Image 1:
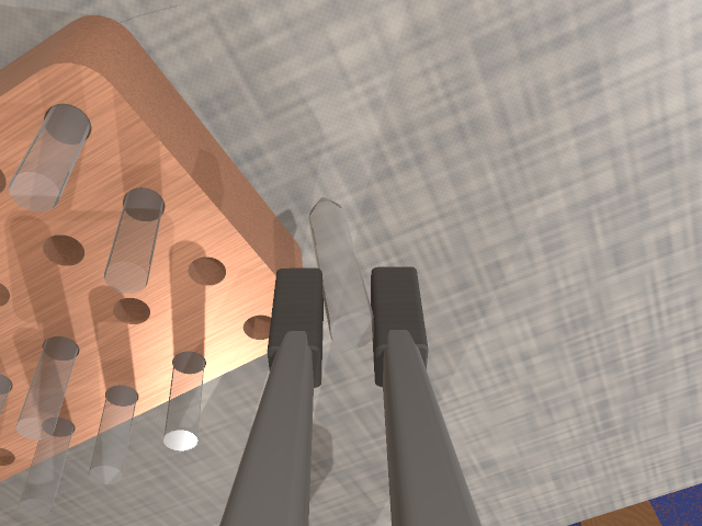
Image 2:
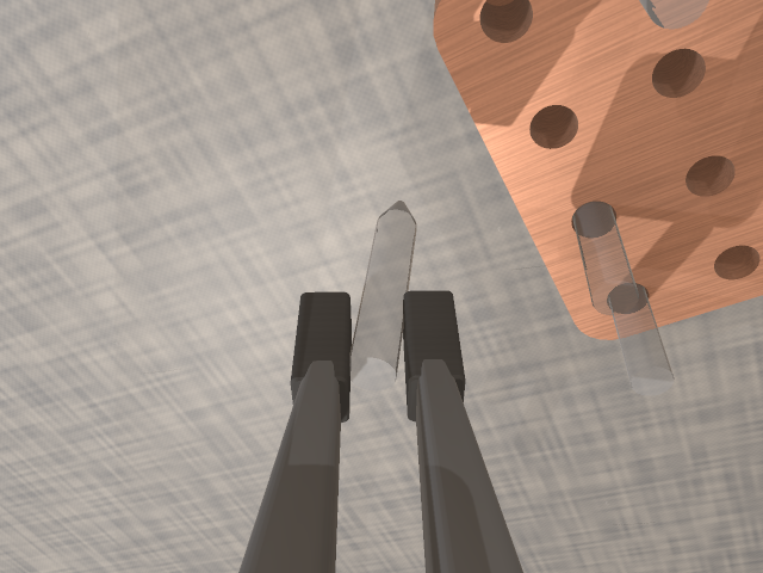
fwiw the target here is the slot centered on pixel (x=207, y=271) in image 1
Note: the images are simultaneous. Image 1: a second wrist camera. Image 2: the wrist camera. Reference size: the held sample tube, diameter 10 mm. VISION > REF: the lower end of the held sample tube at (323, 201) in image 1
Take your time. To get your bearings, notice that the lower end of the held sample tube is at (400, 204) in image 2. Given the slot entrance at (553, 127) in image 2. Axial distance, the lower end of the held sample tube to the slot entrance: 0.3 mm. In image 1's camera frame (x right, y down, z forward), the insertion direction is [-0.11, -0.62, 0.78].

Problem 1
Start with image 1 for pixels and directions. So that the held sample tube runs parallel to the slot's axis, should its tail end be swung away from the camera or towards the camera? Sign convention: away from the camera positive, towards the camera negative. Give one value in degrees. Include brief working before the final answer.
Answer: Tip at (323, 201)
50 mm back along its center line: (348, 310)
If it were straight, that would be at (340, 323)
The difference has a component of 12.3 px towards the camera
At about 3.3 px/mm, that's 12.3 / 3.3 = 3.7 mm
Its tail end leans asin(3.7 / 50) = 4° that way, so its tip points away from the camera
Answer: 4
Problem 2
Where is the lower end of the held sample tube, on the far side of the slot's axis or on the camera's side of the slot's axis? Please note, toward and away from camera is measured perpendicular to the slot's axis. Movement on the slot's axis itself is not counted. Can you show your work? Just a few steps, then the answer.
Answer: Image 1: tip at (323, 201), slot at (207, 271)
Image 2: tip at (400, 204), slot at (553, 127)
Let g be the gap along the axis, d the offset away from image 1's camera, and s the offset to the right in image 1
s ≈ 33.8 mm
In image 1 it looks -22.7 mm out along the axis: 0.63 g + 0.77 d - 0.1 s = -22.7
In image 2 it looks 8.3 mm out along the axis: 0.45 g - 0.81 d - 0.37 s = 8.3
Solving: g = 0.4 mm, d = -25.4 mm
Answer: camera's side
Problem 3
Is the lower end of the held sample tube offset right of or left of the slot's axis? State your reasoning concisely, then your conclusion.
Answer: Tip at (323, 201), slot at (207, 271)
Gap along the axis ≈ 0.3 mm
Pushed straight in, it lands at (323, 200)
Its miss has a component of 116.8 px right
Scale that way ≈ 3.46 px/mm
Offset = 116.8 / 3.46 = 33.8 mm
Answer: right
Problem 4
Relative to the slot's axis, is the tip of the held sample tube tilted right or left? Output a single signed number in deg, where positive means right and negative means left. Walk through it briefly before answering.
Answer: Tip at (323, 201)
50 mm back along its center line: (348, 310)
If it were straight, that would be at (340, 323)
The difference has a component of 7.0 px right
At about 4.47 px/mm, that's 7.0 / 4.47 = 1.6 mm
Its tail end leans asin(1.6 / 50) = 2° that way, so its tip points left
Answer: -2
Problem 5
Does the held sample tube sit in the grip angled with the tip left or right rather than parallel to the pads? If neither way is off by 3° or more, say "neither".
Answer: left
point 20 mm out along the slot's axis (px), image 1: (202, 317)
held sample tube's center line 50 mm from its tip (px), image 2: (376, 348)
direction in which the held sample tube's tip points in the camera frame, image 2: [0.12, -0.67, 0.73]
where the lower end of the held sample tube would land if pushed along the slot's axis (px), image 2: (400, 204)
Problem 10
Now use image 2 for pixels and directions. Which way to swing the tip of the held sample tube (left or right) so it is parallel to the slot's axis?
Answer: left
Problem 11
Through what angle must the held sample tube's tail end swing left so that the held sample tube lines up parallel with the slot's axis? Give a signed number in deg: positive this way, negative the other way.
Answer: -3
